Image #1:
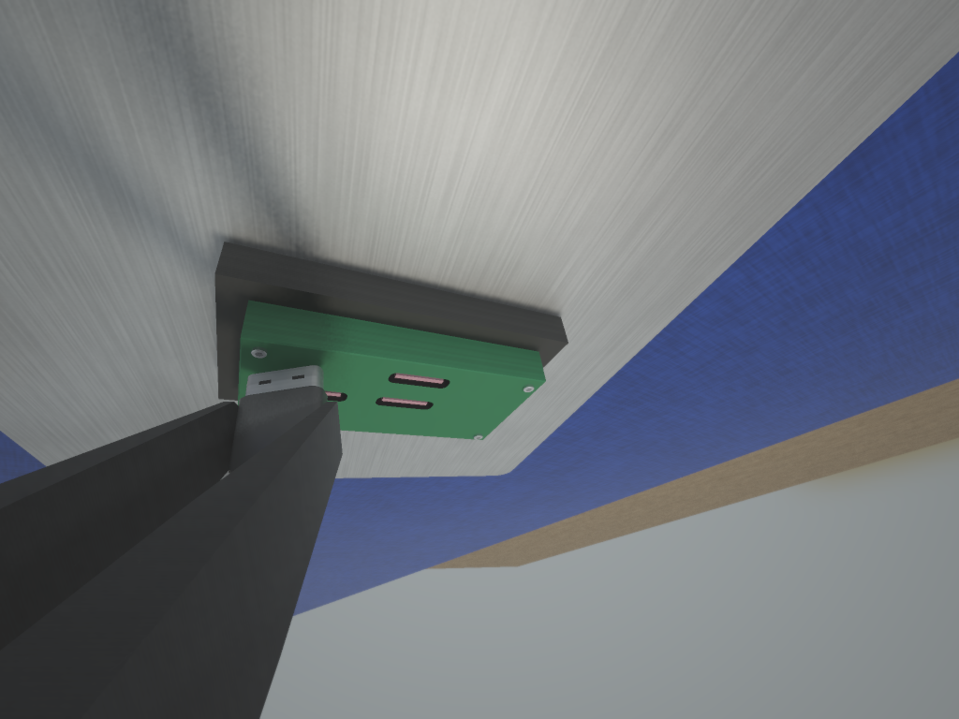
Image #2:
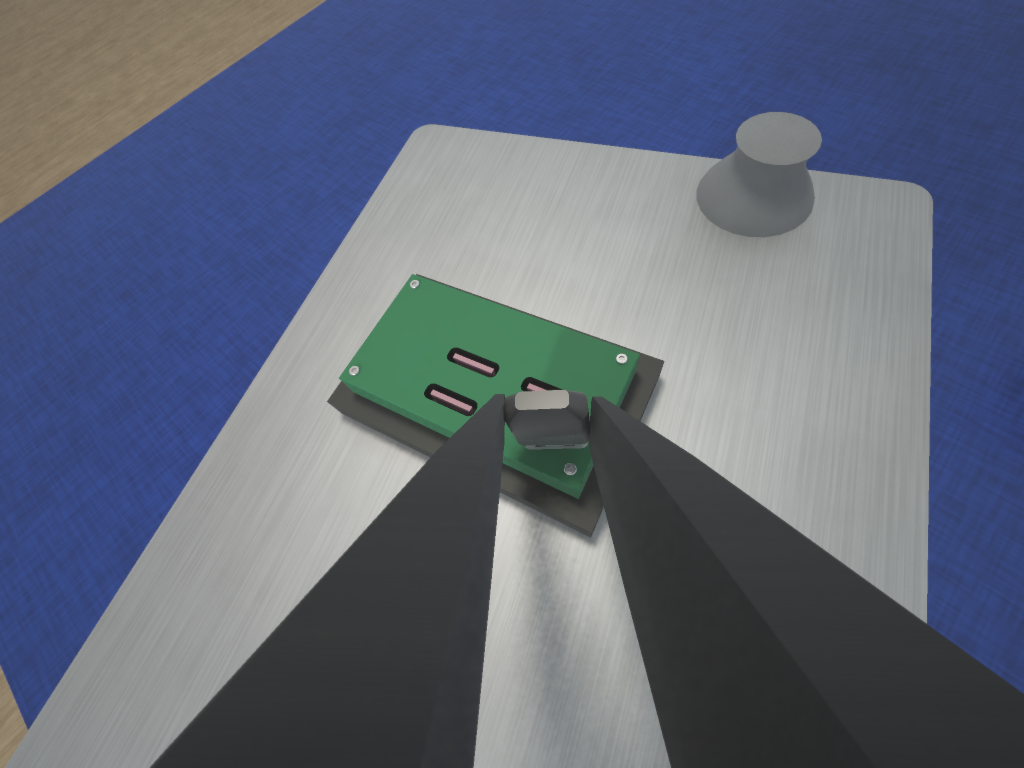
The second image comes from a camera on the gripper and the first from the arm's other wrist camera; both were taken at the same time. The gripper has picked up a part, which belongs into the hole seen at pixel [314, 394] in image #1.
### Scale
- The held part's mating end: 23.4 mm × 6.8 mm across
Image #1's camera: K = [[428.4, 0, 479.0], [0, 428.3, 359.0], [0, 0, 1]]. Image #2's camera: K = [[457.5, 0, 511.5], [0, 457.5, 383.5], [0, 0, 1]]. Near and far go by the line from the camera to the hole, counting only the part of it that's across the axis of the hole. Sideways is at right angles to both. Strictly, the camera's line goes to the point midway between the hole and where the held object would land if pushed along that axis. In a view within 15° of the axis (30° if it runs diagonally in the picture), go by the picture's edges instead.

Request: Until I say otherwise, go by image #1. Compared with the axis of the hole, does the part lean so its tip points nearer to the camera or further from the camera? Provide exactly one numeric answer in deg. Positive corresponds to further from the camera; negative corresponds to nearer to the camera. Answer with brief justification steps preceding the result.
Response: If it were straight, the part would be seen about 59° from end-on
It's seen about 56° from end-on
Its tail end leans 59 - 56 = 3° nearer to the camera, so its tip points further from the camera
So: 3

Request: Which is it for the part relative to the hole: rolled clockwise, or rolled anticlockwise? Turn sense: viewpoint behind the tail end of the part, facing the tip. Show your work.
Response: Across its tip, its midline runs from (249, 380) to (322, 369)
Matched to the hole, that would run from (246, 371) to (323, 377)
So it's rolled about 25° anticlockwise
So: Anticlockwise

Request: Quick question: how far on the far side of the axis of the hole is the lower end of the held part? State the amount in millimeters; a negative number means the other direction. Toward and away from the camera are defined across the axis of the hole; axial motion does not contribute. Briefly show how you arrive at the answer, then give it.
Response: Image #1: tip at (286, 374), hole at (314, 394)
Image #2: tip at (555, 440), hole at (549, 393)
Let g be the gap along the axis, d the offset away from image #1's camera, and s the offset to the right in image #1
s ≈ -9.8 mm
In image #1 it looks -6.0 mm out along the axis: 0.87 g + 0.49 d + 0.02 s = -6.0
In image #2 it looks -17.1 mm out along the axis: 0.42 g + 0.79 d + 0.45 s = -17.1
Solving: g = 3.4 mm, d = -17.9 mm
So: -17.9

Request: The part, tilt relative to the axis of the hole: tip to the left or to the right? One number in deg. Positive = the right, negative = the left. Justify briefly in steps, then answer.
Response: Tip at (286, 374)
20 mm back along its center line: (282, 429)
If it were straight, that would be at (278, 430)
The difference has a component of 3.1 px to the right
At about 3.59 px/mm, that's 3.1 / 3.59 = 0.9 mm
Its tail end leans asin(0.9 / 20) = 3° that way, so its tip points to the left
So: -3
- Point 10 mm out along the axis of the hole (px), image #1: (312, 418)
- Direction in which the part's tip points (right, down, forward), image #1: [-0.18, -0.81, 0.56]
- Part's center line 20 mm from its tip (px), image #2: (549, 421)
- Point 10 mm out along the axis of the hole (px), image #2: (547, 382)
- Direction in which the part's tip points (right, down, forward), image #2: [0.19, 0.41, 0.89]
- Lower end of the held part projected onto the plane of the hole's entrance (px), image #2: (556, 442)
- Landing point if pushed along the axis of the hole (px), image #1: (287, 366)

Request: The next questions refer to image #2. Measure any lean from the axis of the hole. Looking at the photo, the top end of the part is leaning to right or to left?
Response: left
